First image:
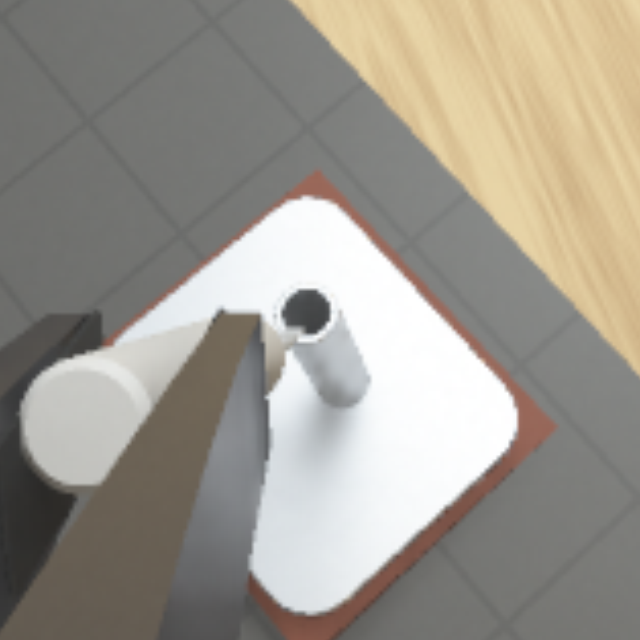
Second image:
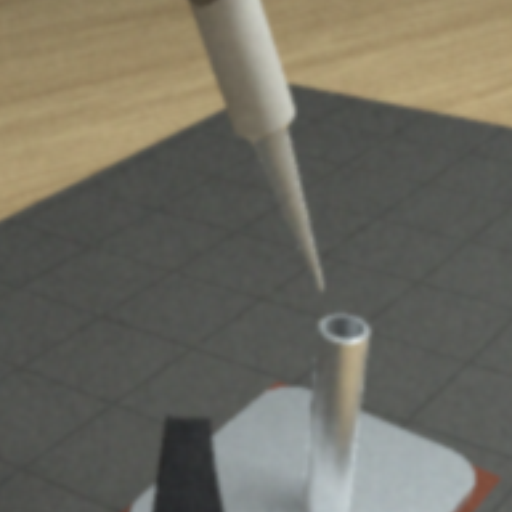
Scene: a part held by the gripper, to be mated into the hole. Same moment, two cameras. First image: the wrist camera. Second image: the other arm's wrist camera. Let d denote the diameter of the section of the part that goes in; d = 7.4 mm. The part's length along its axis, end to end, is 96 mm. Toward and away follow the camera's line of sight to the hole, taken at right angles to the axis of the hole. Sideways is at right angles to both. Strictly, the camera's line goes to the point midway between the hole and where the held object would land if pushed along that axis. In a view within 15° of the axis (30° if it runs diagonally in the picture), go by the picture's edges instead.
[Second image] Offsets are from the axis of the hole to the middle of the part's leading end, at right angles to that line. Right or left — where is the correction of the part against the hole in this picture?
Right
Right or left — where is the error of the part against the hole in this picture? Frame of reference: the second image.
Left
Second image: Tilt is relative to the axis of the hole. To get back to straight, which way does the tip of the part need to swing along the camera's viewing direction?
Toward the camera
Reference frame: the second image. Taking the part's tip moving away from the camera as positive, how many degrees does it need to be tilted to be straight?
-5.4°
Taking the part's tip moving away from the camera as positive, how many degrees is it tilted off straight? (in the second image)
5.4°
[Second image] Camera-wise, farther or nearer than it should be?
Nearer
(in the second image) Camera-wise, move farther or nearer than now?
Farther
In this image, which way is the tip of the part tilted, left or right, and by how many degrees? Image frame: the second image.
Right, 19.6 degrees
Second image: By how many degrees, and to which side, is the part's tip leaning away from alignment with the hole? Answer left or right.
19.6 degrees, right
